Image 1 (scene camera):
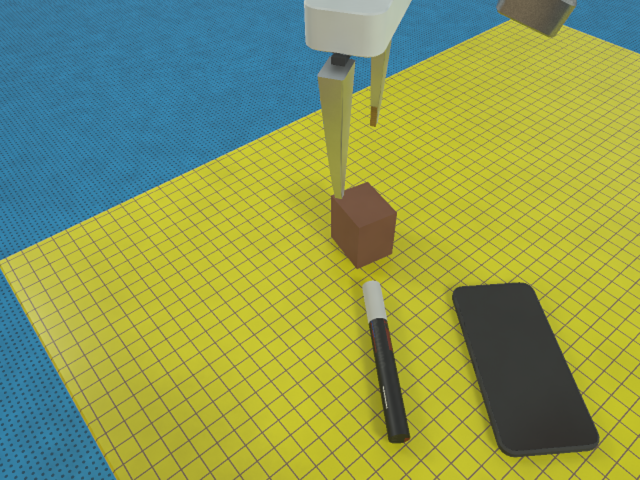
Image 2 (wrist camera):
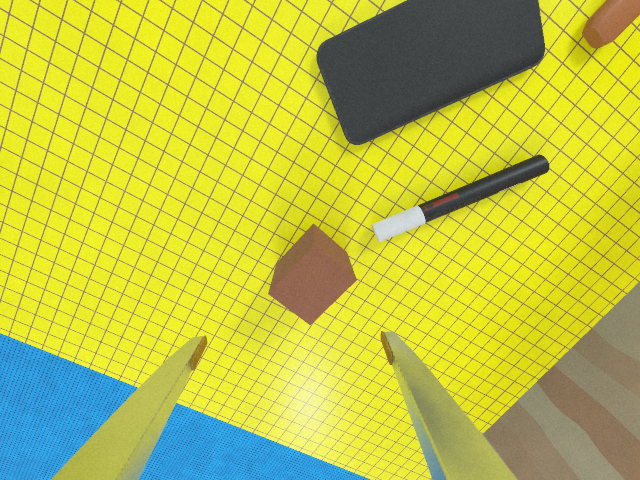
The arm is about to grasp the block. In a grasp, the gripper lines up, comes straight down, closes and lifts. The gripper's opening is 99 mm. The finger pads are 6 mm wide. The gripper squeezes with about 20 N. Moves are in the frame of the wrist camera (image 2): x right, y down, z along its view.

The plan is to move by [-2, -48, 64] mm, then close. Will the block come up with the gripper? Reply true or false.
false

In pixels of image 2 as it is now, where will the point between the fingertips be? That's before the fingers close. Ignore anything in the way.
[298, 249]

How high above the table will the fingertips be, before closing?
21 mm

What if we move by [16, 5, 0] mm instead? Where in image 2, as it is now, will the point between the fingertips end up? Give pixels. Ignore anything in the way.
[322, 346]
